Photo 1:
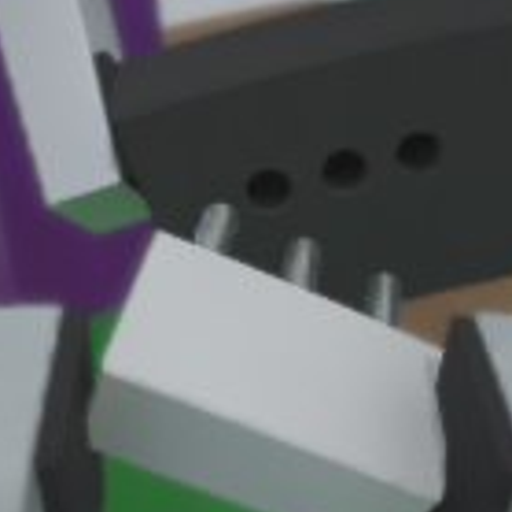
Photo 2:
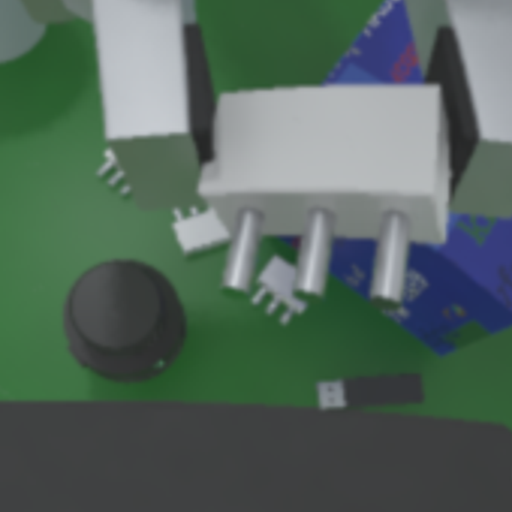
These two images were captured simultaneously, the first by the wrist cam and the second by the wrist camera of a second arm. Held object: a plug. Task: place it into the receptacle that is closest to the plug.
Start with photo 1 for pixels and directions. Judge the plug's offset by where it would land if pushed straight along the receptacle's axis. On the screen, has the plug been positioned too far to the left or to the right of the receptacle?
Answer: It has been positioned too far to the left.
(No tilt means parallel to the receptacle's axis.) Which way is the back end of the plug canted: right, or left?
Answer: It's canted left.
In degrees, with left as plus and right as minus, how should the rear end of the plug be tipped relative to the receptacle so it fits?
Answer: -15°
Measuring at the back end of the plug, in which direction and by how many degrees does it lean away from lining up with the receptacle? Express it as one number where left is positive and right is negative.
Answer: +15°
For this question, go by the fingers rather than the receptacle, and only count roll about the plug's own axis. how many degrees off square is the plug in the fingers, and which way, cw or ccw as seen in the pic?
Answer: 18° cw
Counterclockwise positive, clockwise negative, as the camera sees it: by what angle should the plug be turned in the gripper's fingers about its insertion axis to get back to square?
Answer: 18°
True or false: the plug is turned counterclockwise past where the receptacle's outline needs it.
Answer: False
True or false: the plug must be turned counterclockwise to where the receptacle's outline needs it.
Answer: True
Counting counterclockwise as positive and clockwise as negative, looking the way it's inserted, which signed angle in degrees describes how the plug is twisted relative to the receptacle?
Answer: -36°
